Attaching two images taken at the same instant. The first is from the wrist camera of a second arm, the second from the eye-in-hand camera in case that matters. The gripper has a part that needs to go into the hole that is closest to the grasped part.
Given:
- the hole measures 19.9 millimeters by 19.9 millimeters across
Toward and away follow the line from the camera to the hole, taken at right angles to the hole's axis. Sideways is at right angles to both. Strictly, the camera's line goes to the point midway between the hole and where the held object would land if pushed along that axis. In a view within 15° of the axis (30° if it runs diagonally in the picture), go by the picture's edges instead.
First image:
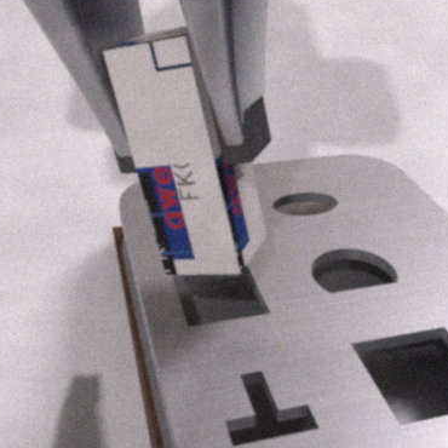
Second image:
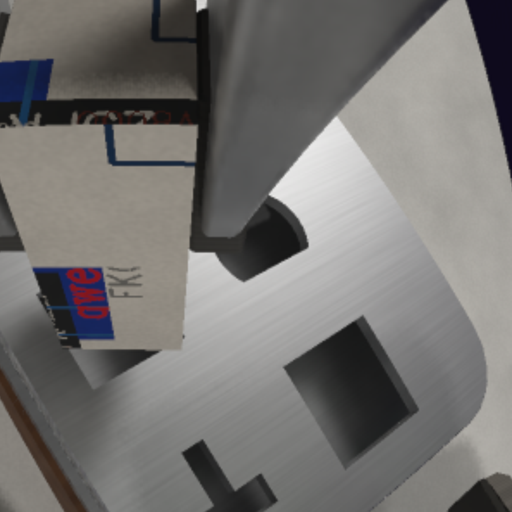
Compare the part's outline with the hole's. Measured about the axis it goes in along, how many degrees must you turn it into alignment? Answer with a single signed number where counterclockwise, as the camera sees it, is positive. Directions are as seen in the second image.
+34.9 degrees
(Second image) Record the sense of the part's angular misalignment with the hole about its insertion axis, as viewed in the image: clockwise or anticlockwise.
clockwise
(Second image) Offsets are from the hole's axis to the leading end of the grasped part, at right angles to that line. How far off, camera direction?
0.8 mm too close to the camera.
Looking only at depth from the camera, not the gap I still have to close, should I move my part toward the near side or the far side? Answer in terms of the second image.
Toward the far side.
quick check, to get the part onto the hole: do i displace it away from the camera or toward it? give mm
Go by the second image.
away from the camera, 0.8 mm
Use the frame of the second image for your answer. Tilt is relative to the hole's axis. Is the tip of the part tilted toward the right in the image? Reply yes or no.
yes
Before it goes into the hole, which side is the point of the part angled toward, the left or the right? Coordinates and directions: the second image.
It's angled toward the right.
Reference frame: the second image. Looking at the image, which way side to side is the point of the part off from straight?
Right
